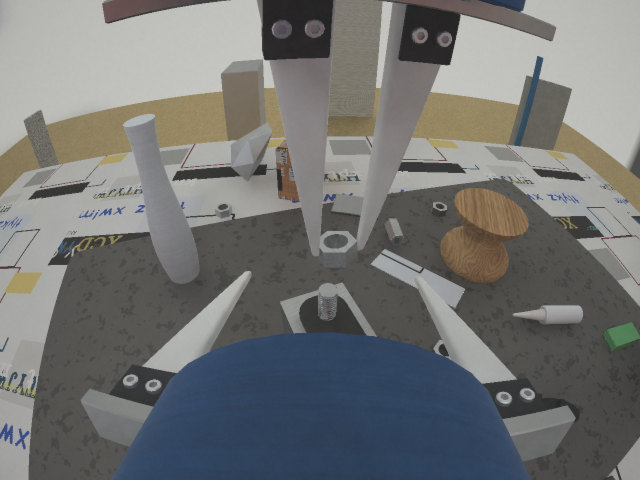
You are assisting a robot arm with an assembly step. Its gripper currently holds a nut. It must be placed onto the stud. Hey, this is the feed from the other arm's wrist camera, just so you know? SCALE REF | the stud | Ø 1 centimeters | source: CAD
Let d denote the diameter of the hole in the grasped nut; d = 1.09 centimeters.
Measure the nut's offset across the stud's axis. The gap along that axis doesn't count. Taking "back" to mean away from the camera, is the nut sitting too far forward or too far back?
too far back

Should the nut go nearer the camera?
Yes

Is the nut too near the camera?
No

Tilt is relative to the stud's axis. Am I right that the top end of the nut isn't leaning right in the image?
Yes

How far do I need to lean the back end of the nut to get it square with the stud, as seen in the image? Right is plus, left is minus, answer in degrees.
7°

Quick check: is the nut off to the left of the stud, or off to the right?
It's off to the right.

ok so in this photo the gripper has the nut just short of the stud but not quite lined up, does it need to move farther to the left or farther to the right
farther to the left

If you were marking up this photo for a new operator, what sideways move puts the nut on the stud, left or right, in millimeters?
Left, 3.1 mm

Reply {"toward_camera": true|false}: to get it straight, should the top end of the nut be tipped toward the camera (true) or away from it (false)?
{"toward_camera": true}

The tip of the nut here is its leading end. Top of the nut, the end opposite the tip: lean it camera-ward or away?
Camera-ward
